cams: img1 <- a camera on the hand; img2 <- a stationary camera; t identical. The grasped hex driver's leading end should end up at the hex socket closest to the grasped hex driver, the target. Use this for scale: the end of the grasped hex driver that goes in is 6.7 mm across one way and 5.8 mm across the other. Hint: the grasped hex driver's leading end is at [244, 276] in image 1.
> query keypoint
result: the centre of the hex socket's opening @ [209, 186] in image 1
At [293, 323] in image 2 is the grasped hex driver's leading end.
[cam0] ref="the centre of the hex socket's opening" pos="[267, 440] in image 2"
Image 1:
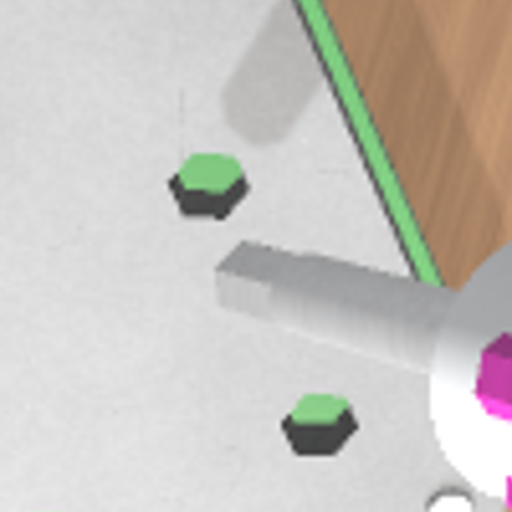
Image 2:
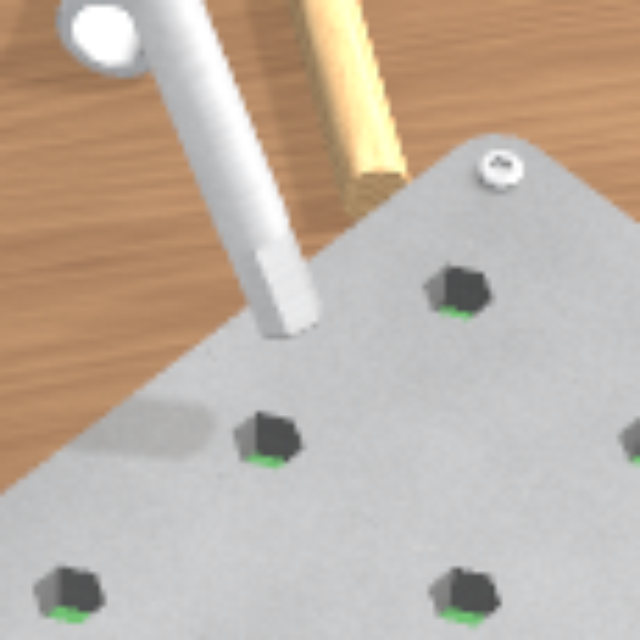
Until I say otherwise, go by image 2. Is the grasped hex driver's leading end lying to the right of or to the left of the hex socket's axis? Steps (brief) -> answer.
Leading end at [293, 323], hex socket at [267, 440]
Gap along the axis ≈ 12.2 mm
Pushed straight in, it lands at [287, 406]
Its miss has a component of 17.0 px right
Scale that way ≈ 10.37 px/mm
Offset = 17.0 / 10.37 = 1.6 mm
Final answer: right

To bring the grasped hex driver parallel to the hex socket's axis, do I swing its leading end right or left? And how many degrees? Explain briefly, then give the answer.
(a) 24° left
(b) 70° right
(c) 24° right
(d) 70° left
Leading end at [293, 323]
30 mm back along its center line: [181, 46]
If it were straight, that would be at [308, 104]
The difference has a component of 132.4 px left
At about 11.04 px/mm, that's 132.4 / 11.04 = 12.0 mm
Its tail end leans asin(12.0 / 30) = 24° that way, so its leading end points right
Final answer: a

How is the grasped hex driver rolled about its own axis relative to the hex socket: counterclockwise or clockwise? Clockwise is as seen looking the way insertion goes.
clockwise

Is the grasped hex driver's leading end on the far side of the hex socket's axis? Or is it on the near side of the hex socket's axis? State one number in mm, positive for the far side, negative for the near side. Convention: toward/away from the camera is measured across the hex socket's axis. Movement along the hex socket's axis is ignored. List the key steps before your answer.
Image 2: leading end at [293, 323], hex socket at [267, 440]
Image 1: leading end at [244, 276], hex socket at [209, 186]
Let g be the gap along the axis, d the offset away from image 2's camera, and s the offset to the right in image 2
s ≈ 1.6 mm
In image 2 it looks 11.0 mm out along the axis: 0.63 g + 0.77 d = 11.0
In image 1 it looks 3.2 mm across the axis (right is positive): 0.9 d - 0.43 s = 3.2
Solving: g = 12.2 mm, d = 4.3 mm
Final answer: 4.3

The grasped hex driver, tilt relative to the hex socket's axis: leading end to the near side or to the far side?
near side
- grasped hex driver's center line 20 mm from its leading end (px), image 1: [369, 311]
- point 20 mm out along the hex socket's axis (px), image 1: [205, 281]
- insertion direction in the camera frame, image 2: [-0.04, 0.51, 0.86]
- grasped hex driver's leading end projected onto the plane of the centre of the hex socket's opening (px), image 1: [244, 219]
